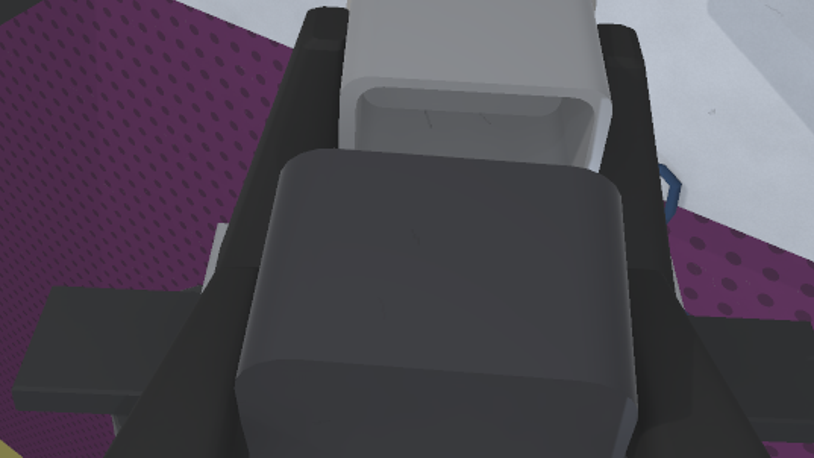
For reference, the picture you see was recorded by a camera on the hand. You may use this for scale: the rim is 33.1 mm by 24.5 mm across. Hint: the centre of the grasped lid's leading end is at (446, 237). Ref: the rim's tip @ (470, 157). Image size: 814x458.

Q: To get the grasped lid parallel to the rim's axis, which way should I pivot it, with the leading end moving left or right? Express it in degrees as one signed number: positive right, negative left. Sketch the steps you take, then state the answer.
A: Leading end at (446, 237)
20 mm back along its center line: (435, 391)
If it were straight, that would be at (447, 381)
The difference has a component of 11.8 px left
At about 9.43 px/mm, that's 11.8 / 9.43 = 1.3 mm
Its rear end leans asin(1.3 / 20) = 4° that way, so its leading end points right
So: -4
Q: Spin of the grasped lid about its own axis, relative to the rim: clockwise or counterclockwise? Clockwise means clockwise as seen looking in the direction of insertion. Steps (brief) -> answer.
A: Across its leading end, its midline runs from (284, 225) to (609, 249)
Matched to the rim, that would run from (284, 222) to (608, 252)
So it's rolled about 2° counterclockwise
So: counterclockwise
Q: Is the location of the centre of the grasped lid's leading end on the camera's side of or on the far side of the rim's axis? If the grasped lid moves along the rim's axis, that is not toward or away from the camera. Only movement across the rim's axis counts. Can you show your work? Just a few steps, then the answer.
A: Leading end at (446, 237), rim at (470, 157)
Gap along the axis ≈ 10.2 mm
Pushed straight on, it lands at (446, 177)
Its miss has a component of 19.2 px away from the camera
Scale that way ≈ 5.66 px/mm
Offset = 19.2 / 5.66 = 3.4 mm
So: far side
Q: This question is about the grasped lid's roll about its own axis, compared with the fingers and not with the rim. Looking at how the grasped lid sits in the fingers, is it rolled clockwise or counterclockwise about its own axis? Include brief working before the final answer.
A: Across its leading end, its midline runs from (284, 225) to (609, 249)
Square in the fingers, that would run from (284, 229) to (609, 245)
So it's rolled about 2° clockwise
So: clockwise
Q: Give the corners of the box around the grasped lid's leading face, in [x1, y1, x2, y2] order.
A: [275, 142, 630, 318]
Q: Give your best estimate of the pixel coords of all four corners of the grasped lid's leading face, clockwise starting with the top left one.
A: (275, 142), (630, 168), (590, 318), (291, 295)
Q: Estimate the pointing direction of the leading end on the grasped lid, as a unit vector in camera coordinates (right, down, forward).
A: [0.06, -0.70, 0.71]
